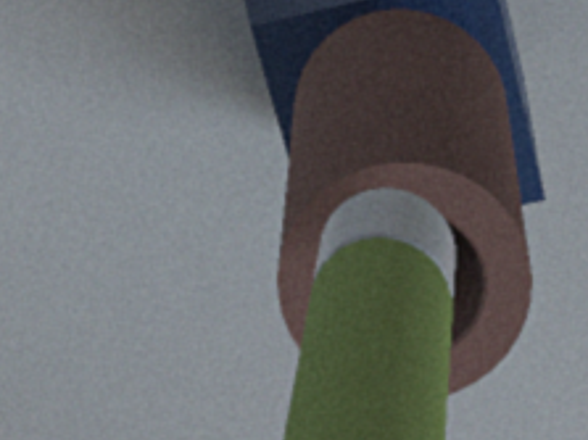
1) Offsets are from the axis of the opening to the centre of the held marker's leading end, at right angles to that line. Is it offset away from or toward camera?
Toward
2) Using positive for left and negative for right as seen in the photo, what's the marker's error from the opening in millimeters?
+1.5 mm
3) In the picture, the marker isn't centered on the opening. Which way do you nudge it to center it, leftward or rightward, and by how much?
Rightward, 1.5 mm
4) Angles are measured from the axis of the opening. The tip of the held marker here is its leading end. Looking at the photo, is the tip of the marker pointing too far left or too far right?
It's pointing too far right.
